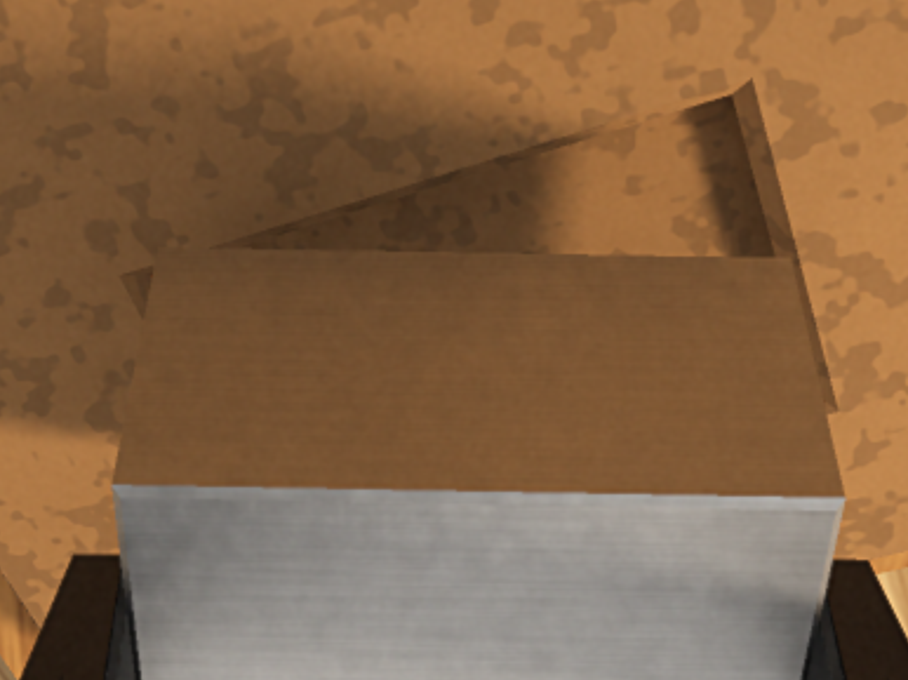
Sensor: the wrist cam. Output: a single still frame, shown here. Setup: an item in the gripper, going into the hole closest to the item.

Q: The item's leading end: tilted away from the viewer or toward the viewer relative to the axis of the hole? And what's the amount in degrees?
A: 0°
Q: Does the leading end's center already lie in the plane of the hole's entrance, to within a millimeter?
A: No
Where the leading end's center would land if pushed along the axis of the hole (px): (467, 331)
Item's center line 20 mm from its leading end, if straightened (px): (469, 546)
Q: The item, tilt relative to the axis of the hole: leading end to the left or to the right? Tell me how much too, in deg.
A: 0°
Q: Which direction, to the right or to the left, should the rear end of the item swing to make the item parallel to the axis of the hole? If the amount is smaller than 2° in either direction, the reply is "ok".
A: ok
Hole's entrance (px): (488, 345)
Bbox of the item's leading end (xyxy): [167, 249, 781, 529]
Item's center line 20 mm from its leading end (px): (469, 546)
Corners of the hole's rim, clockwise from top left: (148, 287), (734, 105), (813, 401), (284, 543)
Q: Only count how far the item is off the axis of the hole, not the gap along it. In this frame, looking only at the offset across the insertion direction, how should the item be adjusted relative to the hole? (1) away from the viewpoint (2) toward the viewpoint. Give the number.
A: 1
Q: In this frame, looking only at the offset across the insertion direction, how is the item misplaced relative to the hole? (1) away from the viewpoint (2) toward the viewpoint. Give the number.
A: 2
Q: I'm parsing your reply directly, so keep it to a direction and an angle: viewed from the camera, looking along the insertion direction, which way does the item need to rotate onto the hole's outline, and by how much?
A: counterclockwise 21°
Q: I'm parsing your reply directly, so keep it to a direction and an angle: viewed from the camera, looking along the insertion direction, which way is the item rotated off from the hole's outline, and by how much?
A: clockwise 21°
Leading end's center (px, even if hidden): (468, 398)
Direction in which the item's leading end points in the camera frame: [0.02, -0.70, 0.72]
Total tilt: 0°
